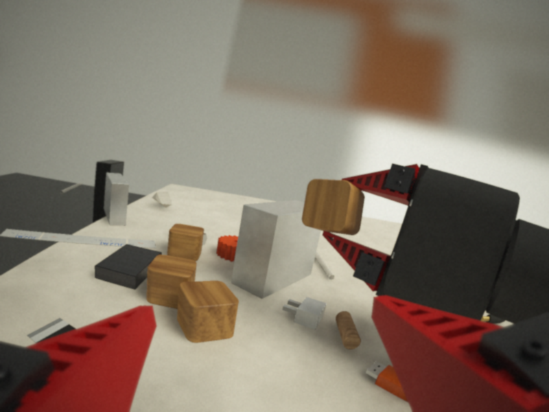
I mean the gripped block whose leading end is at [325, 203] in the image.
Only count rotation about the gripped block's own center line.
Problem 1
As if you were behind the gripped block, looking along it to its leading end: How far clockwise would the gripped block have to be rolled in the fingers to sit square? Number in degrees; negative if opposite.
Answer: -11
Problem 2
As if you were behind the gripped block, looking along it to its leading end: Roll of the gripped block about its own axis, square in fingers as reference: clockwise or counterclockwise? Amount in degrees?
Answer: Clockwise, 11 degrees
